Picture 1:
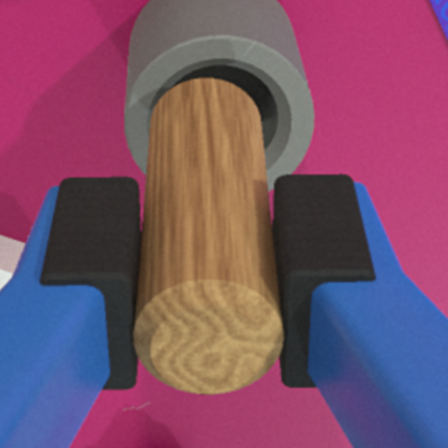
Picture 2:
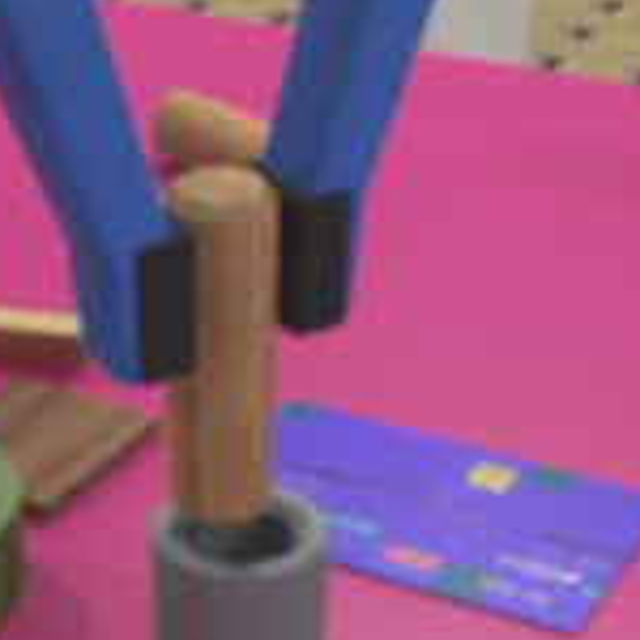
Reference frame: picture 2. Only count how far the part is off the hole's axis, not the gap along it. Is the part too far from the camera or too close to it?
Too far from the camera, by 0.9 mm.

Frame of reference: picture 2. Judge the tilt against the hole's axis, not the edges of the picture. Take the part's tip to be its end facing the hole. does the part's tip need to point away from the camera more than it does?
no

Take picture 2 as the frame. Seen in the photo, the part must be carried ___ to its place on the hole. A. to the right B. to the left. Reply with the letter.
A

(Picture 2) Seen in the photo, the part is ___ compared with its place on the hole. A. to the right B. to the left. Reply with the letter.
B

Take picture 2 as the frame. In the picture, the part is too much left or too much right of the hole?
Too much left
